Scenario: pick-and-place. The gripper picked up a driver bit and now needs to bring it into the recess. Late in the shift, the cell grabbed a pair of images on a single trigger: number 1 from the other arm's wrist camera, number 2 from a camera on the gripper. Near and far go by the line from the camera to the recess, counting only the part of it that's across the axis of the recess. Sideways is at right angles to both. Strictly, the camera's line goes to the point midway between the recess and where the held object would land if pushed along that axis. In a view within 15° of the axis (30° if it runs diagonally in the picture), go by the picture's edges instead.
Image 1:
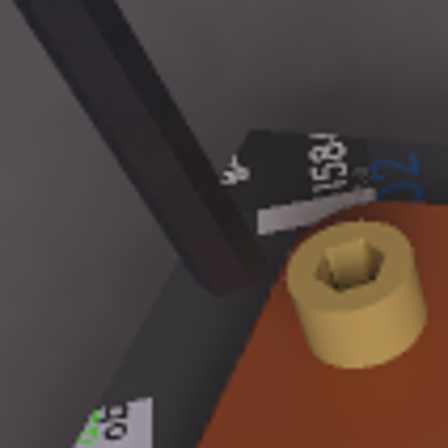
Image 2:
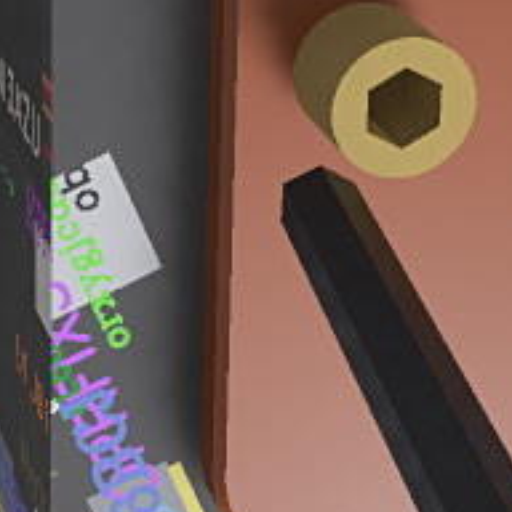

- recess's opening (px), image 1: (350, 265)
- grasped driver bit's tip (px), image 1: (233, 273)
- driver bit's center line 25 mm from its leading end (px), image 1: (107, 69)
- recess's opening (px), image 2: (404, 108)
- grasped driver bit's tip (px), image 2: (316, 199)
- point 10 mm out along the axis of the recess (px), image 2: (462, 161)
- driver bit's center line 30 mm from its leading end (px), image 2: (438, 435)
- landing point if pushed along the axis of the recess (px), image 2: (298, 178)
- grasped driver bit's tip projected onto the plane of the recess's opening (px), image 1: (243, 300)
